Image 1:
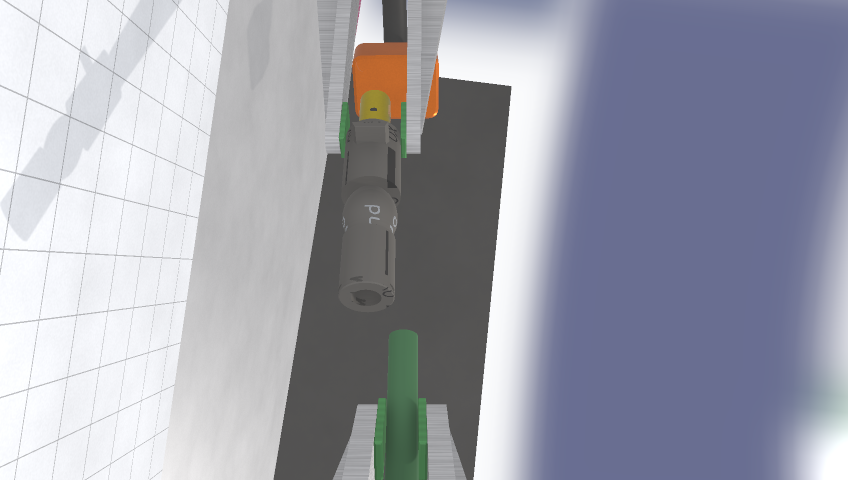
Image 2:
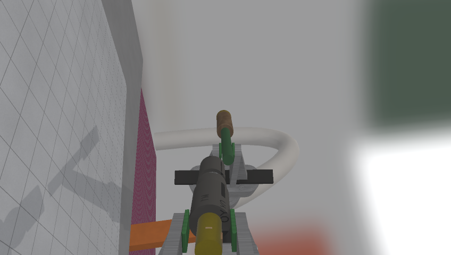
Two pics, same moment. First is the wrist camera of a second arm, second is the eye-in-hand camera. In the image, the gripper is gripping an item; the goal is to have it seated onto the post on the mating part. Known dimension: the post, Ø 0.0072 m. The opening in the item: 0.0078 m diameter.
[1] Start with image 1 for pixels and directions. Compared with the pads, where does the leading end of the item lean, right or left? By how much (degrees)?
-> right, 1 deg
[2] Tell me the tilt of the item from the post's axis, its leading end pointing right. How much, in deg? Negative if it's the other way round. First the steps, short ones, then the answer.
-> Leading end at [366, 298]
50 mm back along its center line: [372, 160]
If it were straight, that would be at [374, 159]
The difference has a component of 1.5 px left
At about 3.26 px/mm, that's 1.5 / 3.26 = 0.5 mm
Its back end leans asin(0.5 / 50) = 1° that way, so its leading end points right
So: 1
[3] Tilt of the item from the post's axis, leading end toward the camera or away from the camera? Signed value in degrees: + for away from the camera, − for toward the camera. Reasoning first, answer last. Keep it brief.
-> Leading end at [366, 298]
50 mm back along its center line: [372, 160]
If it were straight, that would be at [374, 159]
The difference has a component of 1.1 px away from the camera
At about 2.31 px/mm, that's 1.1 / 2.31 = 0.5 mm
Its back end leans asin(0.5 / 50) = 1° that way, so its leading end points toward the camera
So: -1
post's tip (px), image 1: [403, 336]
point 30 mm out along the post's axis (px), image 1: [404, 240]
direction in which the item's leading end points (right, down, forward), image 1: [0.01, 0.79, -0.61]
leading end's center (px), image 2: [212, 167]
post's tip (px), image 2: [228, 160]
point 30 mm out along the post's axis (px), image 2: [230, 181]
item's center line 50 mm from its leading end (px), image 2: [210, 211]
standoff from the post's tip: 11.3 mm
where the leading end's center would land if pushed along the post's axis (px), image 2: [212, 159]
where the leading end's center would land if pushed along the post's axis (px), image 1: [364, 337]
